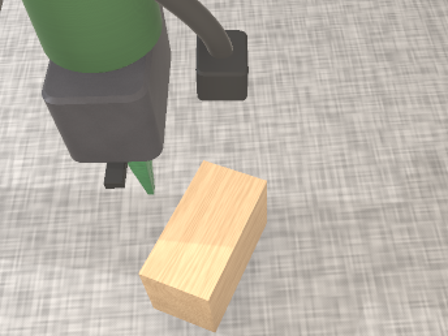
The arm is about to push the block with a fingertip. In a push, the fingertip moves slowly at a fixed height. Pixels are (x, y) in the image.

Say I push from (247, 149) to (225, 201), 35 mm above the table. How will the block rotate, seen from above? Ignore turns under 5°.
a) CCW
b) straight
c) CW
b
